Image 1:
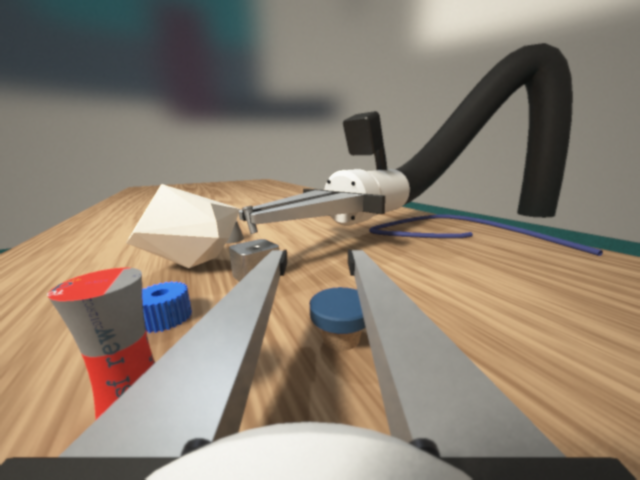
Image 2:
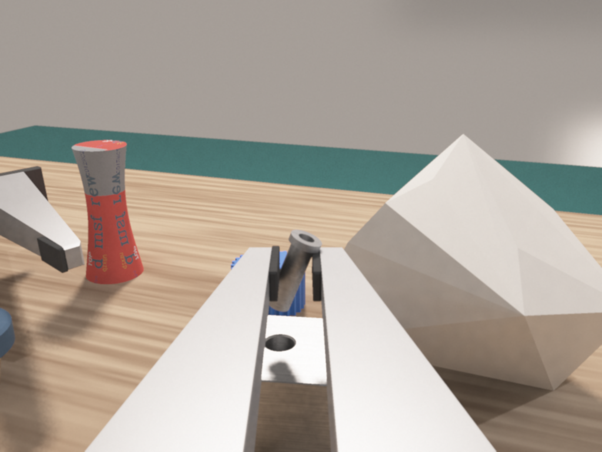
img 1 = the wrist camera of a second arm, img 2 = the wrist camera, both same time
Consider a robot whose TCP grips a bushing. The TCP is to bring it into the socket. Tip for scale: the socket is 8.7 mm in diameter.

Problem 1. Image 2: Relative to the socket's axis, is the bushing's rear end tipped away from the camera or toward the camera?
toward
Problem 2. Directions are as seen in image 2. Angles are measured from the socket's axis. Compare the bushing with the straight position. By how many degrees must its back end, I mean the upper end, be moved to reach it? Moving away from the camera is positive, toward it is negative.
+3°
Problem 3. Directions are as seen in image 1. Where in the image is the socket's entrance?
[255, 247]
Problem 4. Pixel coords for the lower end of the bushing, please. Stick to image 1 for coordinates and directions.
[254, 233]
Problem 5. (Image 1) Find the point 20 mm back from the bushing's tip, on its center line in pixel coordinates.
[247, 209]
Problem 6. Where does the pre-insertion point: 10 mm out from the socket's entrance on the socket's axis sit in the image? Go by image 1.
[253, 236]
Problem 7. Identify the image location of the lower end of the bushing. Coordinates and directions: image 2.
[278, 304]
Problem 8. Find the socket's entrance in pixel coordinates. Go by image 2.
[279, 342]
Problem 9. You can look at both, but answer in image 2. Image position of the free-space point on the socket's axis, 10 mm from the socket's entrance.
[279, 311]
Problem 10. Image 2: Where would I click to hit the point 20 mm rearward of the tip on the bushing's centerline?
[304, 243]
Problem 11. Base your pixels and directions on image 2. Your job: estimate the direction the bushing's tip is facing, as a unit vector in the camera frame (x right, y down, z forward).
[-0.36, 0.87, 0.34]
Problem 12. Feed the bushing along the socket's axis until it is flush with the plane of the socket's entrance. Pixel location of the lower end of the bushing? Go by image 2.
[278, 343]
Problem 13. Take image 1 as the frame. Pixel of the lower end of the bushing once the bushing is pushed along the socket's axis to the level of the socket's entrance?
[255, 247]
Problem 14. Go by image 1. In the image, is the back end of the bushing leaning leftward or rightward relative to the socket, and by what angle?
Leftward, 10°
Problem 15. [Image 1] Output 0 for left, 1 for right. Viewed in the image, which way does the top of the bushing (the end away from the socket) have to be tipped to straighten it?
1
